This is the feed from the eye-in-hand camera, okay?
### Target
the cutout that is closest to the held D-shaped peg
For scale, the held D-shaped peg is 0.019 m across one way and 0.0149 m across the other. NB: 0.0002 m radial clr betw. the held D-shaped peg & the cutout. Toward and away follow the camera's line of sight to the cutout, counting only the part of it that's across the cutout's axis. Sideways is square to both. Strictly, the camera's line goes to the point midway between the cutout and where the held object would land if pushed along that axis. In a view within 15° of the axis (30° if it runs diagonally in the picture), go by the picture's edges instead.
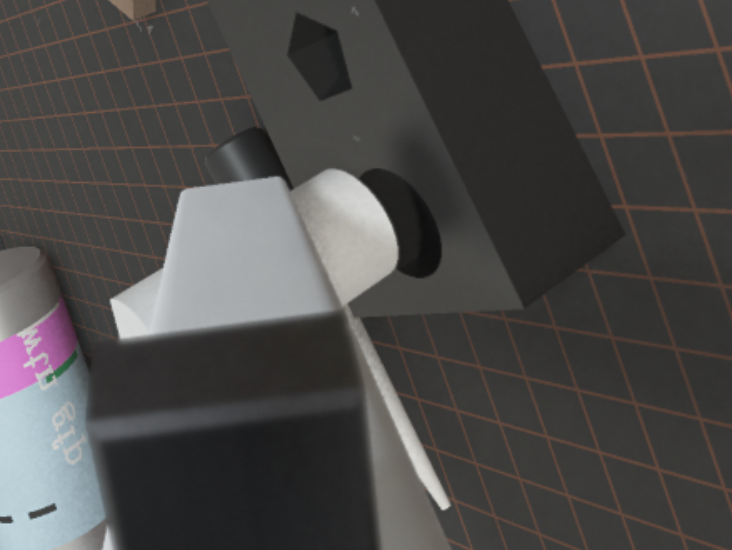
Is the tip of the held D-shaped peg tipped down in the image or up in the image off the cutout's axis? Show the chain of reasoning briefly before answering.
Tip at [354, 222]
10 mm back along its center line: [308, 252]
If it were straight, that would be at [307, 250]
The difference has a component of 2.3 px down in the image
At about 6.63 px/mm, that's 2.3 / 6.63 = 0.3 mm
Its tail end leans asin(0.3 / 10) = 2° that way, so its tip points up in the image
So: Up

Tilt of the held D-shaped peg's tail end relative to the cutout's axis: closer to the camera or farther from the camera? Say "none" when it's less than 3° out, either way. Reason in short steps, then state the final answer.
Tip at [354, 222]
10 mm back along its center line: [308, 252]
If it were straight, that would be at [307, 250]
The difference has a component of 1.0 px farther from the camera
At about 3.19 px/mm, that's 1.0 / 3.19 = 0.3 mm
Its tail end leans asin(0.3 / 10) = 2° that way, so its tip points closer to the camera
So: none

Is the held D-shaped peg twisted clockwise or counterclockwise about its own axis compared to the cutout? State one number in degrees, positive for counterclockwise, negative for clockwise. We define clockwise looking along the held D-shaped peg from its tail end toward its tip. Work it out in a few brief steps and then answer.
Across its tip, its midline runs from [346, 173] to [361, 270]
Matched to the cutout, that would run from [327, 170] to [381, 276]
So it's rolled about 30° clockwise
So: -30
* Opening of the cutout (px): [396, 223]
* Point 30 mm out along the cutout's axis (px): [256, 308]

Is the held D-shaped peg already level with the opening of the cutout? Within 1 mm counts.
No
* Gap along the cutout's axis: 7.6 mm
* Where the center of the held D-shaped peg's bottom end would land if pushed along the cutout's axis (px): [387, 203]
